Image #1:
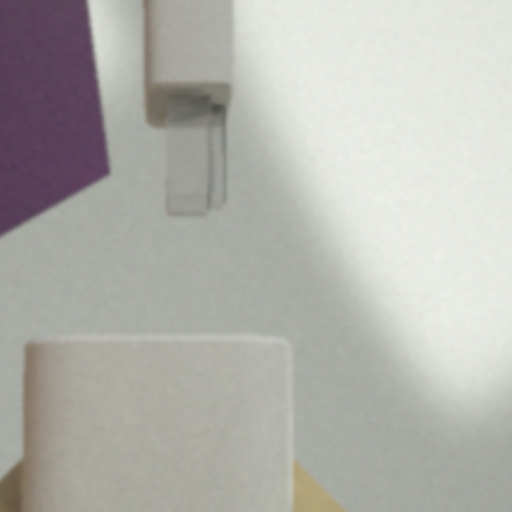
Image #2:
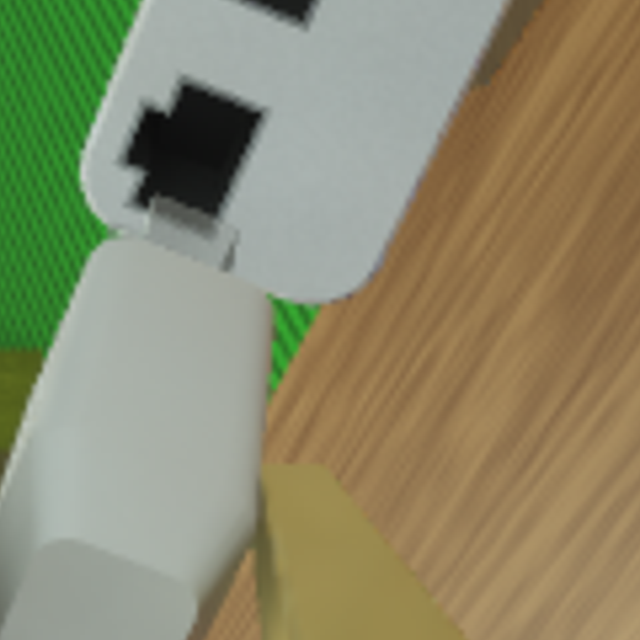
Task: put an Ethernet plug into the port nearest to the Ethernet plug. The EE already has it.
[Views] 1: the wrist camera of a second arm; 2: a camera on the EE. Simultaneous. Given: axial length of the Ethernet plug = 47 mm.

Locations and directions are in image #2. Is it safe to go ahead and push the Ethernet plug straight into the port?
Yes. It's lined up and straight, so guide it straight in.
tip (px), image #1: (188, 206)
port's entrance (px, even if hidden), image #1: (189, 364)
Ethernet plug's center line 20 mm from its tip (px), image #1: (187, 77)
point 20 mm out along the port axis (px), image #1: (188, 231)
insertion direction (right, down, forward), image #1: [0.00, 1.00, -0.07]
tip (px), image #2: (169, 273)
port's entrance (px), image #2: (196, 159)
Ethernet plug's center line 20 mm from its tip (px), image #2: (141, 399)
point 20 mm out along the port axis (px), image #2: (175, 251)
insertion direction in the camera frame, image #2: [0.11, -0.38, 0.92]
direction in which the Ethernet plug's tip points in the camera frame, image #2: [0.11, -0.38, 0.92]
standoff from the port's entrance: 23.8 mm
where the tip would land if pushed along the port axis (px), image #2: (195, 161)
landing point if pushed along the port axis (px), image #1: (189, 364)
